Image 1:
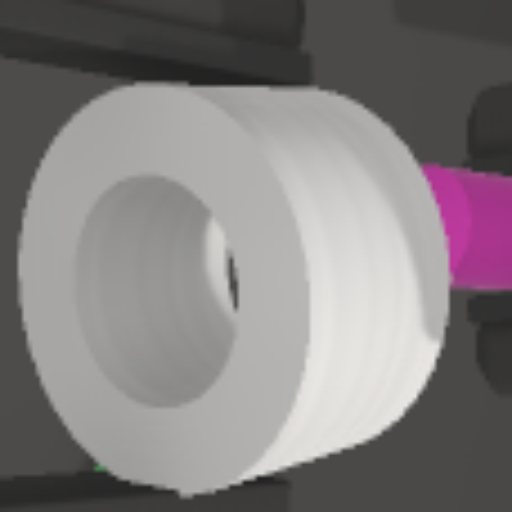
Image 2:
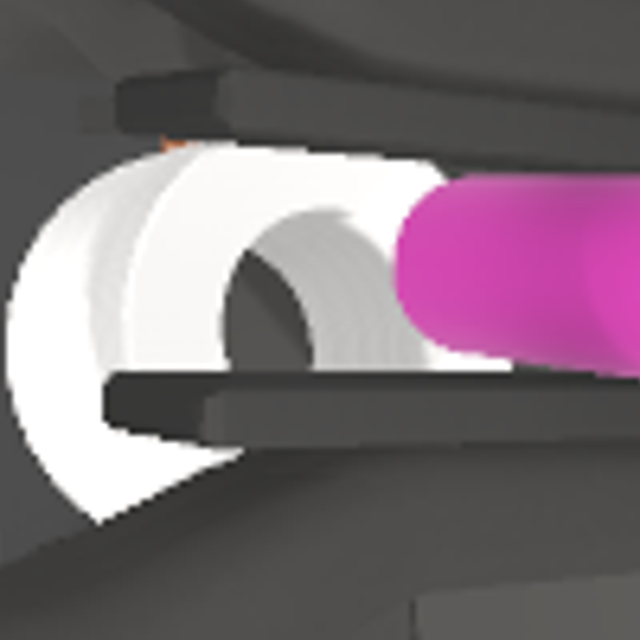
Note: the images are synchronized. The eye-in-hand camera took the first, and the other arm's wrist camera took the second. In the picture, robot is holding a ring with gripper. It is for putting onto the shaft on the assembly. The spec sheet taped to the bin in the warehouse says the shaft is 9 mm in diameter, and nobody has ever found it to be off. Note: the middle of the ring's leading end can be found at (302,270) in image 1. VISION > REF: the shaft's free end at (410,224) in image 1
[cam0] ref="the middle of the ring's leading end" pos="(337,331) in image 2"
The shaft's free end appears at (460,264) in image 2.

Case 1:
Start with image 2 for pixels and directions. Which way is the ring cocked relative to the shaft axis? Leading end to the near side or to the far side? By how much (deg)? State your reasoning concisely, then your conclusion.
Leading end at (337,331)
10 mm back along its center line: (244,346)
If it were straight, that would be at (266,321)
The difference has a component of 21.3 px to the near side
At about 16.57 px/mm, that's 21.3 / 16.57 = 1.3 mm
Its back end leans asin(1.3 / 10) = 7° that way, so its leading end points to the far side
Final answer: 7 deg to the far side
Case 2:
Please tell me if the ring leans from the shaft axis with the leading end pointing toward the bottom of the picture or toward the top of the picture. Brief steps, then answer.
Leading end at (337,331)
10 mm back along its center line: (244,346)
If it were straight, that would be at (266,321)
The difference has a component of 26.4 px toward the bottom of the picture
At about 16.88 px/mm, that's 26.4 / 16.88 = 1.6 mm
Its back end leans asin(1.6 / 10) = 9° that way, so its leading end points toward the top of the picture
Final answer: up
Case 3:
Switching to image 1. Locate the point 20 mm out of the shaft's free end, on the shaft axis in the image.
(193,202)
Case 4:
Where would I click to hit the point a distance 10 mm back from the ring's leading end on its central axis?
(198,285)
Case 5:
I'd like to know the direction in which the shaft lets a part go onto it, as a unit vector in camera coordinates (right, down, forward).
[0.71, 0.04, 0.71]
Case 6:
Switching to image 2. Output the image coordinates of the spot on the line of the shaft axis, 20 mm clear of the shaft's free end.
(302,254)
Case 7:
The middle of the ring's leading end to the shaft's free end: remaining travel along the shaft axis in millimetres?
11.9 mm
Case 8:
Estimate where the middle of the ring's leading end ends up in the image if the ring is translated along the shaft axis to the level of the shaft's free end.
(435,344)
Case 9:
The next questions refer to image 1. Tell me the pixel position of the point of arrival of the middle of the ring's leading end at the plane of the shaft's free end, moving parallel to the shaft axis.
(423,278)
